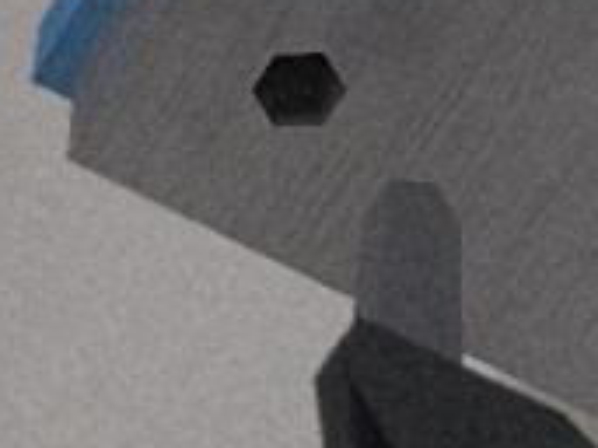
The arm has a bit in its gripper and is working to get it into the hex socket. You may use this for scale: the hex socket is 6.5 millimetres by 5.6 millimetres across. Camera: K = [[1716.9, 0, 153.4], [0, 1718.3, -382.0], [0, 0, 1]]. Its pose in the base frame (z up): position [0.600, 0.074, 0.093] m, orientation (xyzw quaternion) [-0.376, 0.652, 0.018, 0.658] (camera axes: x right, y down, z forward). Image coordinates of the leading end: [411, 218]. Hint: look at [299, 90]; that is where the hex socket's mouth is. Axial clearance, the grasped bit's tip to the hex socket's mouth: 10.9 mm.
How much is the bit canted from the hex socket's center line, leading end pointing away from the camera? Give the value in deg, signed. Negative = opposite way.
11
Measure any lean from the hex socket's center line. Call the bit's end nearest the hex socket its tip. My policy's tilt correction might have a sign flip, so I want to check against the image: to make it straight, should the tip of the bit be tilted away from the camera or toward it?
The tip should be tilted toward the camera.
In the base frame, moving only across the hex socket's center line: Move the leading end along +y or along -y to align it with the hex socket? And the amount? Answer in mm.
1.1 mm +y
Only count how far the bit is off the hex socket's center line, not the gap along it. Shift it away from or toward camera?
Toward
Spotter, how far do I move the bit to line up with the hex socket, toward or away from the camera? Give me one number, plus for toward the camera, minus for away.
+3.3 mm
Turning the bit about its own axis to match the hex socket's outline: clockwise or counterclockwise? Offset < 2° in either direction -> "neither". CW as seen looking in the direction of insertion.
neither
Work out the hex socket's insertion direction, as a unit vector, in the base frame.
[0.96, 0.29, 0.00]
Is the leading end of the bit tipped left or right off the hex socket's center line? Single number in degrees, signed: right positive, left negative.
7
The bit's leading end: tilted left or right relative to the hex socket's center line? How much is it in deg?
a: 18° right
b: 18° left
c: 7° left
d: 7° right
d
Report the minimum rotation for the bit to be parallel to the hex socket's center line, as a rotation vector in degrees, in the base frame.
[4, -12, -4]
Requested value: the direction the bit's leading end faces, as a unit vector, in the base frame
[0.91, 0.34, -0.22]
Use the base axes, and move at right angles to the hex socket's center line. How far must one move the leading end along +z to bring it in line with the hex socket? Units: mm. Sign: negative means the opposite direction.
6.5
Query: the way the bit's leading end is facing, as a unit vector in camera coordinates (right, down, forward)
[0.17, -0.12, 0.98]
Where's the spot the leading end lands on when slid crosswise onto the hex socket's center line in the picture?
[311, 187]
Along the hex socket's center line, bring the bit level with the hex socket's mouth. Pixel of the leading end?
[390, 119]
